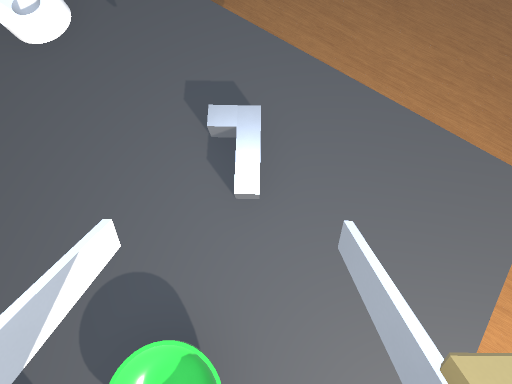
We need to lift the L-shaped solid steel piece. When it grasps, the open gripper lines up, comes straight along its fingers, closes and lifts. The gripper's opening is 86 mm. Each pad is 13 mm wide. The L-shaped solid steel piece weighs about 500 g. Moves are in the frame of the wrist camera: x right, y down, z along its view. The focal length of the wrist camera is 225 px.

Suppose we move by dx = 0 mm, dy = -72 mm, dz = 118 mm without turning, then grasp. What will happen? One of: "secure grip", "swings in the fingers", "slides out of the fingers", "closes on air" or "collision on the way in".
closes on air

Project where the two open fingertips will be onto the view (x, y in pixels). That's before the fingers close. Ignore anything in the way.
[197, 129] and [291, 130]
